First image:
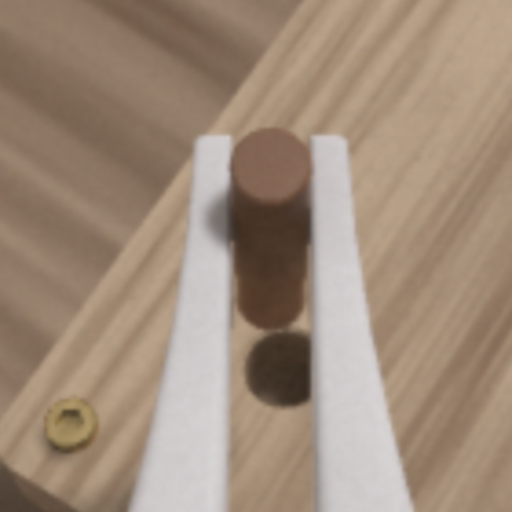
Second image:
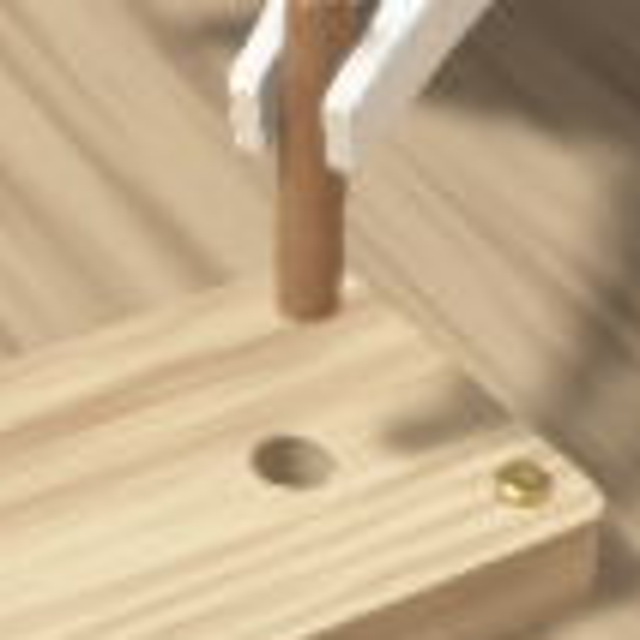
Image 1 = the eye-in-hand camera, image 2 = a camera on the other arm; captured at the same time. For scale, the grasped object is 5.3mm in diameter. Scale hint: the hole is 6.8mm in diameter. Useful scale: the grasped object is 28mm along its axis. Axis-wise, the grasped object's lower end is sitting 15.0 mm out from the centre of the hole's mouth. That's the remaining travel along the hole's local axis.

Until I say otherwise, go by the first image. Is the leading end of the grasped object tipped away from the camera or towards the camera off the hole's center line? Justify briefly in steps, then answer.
Leading end at [270, 298]
20 mm back along its center line: [270, 206]
If it were straight, that would be at [248, 182]
The difference has a component of 26.9 px towards the camera
At about 13.32 px/mm, that's 26.9 / 13.32 = 2.0 mm
Its rear end leans asin(2.0 / 20) = 6° that way, so its leading end points away from the camera
Answer: away
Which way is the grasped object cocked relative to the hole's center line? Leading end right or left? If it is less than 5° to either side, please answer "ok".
ok
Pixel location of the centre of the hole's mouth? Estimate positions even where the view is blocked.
[284, 368]
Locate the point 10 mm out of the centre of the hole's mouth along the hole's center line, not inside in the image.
[275, 322]
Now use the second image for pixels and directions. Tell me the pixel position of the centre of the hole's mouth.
[294, 459]
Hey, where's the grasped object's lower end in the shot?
[307, 307]
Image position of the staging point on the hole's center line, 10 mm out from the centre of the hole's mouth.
[302, 359]
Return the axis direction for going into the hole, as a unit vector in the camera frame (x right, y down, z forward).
[-0.05, 0.86, 0.50]
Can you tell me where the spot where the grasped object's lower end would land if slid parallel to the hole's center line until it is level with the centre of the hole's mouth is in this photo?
[295, 458]
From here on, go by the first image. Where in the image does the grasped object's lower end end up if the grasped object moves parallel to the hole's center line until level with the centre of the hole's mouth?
[284, 369]
